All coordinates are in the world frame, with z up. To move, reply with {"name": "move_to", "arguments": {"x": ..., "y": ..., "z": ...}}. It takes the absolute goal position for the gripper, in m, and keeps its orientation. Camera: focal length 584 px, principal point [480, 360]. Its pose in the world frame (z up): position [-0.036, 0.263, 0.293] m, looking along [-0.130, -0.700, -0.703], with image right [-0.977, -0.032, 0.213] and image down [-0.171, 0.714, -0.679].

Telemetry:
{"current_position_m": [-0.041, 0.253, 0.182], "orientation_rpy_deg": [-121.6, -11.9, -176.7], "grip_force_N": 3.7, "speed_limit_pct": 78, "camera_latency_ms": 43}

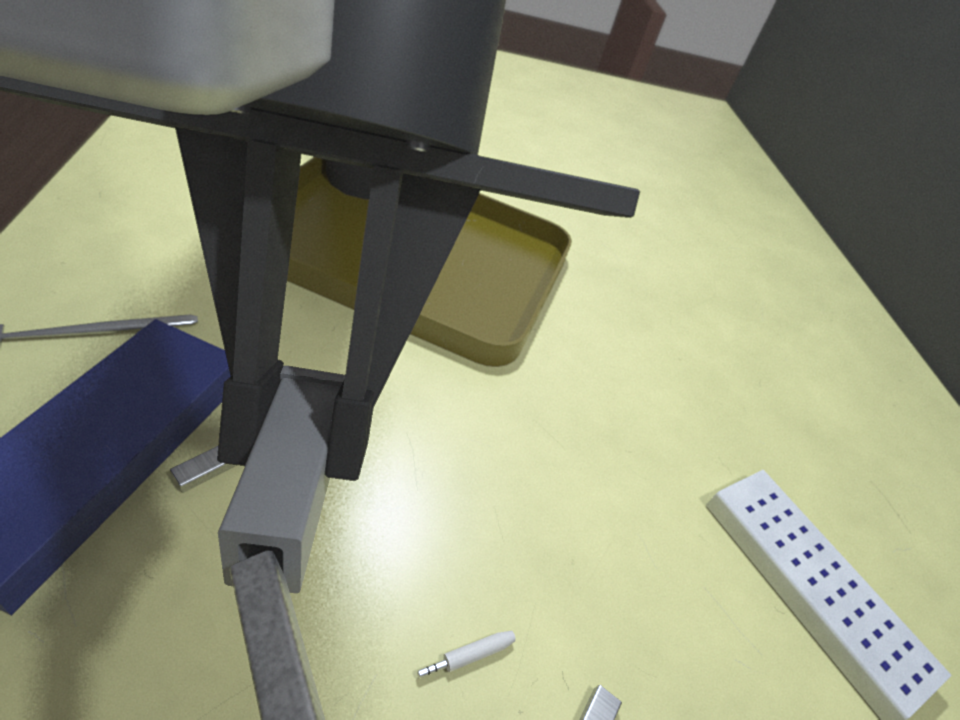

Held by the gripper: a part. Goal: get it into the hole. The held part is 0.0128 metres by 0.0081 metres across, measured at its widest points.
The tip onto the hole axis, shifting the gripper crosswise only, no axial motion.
{"name": "move_to", "arguments": {"x": -0.041, "y": 0.253, "z": 0.182}}
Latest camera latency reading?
43 ms
